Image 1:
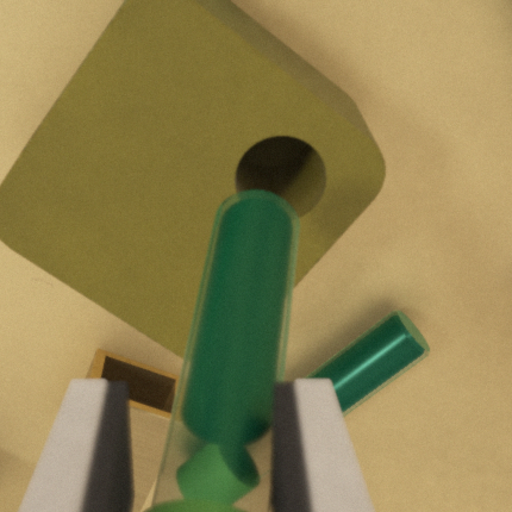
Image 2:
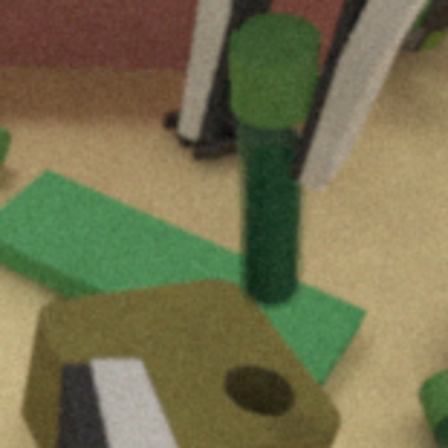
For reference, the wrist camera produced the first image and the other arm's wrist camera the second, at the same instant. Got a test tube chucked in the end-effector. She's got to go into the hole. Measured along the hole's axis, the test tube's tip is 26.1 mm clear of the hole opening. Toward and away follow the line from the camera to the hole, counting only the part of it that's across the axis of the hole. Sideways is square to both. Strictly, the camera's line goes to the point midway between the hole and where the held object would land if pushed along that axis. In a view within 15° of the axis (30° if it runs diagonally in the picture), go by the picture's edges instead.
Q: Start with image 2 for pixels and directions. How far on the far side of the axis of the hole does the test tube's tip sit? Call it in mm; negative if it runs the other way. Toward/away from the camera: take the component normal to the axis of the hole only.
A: 3.8

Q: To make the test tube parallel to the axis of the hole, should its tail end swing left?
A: no

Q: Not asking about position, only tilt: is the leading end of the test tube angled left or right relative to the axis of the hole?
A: right

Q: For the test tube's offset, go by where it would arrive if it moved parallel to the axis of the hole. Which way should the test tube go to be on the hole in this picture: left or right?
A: right

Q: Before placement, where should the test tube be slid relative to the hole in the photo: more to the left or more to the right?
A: It should be slid more to the right.

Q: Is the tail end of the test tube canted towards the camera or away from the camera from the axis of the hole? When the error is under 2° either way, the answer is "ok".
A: towards

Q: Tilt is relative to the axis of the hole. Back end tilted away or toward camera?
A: toward
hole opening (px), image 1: (280, 180)
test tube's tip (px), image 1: (257, 220)
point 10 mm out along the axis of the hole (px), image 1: (284, 199)
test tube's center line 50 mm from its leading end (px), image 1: (214, 489)
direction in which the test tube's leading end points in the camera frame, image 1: [0.13, -0.68, 0.72]
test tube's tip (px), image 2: (270, 290)
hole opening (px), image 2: (259, 389)
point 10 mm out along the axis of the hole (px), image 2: (270, 359)
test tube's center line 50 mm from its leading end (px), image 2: (273, 126)
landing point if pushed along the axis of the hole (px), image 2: (243, 373)
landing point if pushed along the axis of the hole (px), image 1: (252, 165)

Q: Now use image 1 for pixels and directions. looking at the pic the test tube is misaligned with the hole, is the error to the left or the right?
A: to the left
